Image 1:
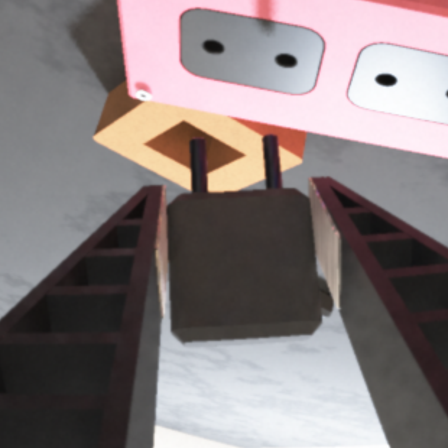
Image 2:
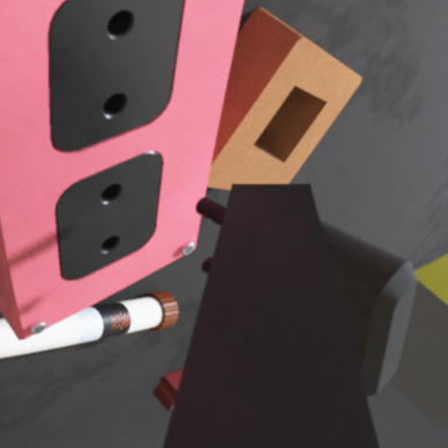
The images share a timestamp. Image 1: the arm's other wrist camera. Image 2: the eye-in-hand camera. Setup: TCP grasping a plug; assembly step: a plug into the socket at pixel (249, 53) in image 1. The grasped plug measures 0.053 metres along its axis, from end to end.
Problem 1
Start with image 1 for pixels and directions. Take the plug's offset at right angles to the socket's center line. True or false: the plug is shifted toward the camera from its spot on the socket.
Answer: False

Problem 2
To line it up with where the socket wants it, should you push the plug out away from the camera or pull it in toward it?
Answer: Pull in

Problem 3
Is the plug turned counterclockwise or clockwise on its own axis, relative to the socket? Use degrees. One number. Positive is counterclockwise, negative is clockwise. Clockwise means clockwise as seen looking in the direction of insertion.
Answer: +1

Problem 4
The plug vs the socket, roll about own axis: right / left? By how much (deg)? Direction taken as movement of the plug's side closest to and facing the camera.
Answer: 1 deg left

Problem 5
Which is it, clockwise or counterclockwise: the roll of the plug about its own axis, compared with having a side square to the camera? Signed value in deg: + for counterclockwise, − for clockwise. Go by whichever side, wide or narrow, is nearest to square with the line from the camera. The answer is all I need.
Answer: -3

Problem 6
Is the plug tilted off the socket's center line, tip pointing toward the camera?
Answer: Yes

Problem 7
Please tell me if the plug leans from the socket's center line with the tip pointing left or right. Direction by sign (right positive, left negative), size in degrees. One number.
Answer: -15

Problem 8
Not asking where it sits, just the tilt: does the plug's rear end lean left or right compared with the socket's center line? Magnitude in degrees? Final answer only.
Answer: 15 deg right
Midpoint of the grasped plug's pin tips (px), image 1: (233, 138)
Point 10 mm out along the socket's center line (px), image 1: (242, 85)
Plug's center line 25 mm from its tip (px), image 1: (239, 229)
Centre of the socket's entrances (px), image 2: (110, 220)
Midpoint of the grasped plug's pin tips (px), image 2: (203, 235)
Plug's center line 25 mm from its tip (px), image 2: (284, 282)
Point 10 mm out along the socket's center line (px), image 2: (134, 248)
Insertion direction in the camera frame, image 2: [-0.68, -0.54, 0.50]
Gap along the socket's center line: 15.7 mm
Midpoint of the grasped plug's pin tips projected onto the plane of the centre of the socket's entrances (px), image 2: (164, 195)
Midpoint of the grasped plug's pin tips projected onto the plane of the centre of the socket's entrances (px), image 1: (244, 89)

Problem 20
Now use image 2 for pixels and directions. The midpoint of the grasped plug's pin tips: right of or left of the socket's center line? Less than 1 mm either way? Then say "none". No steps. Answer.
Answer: Right
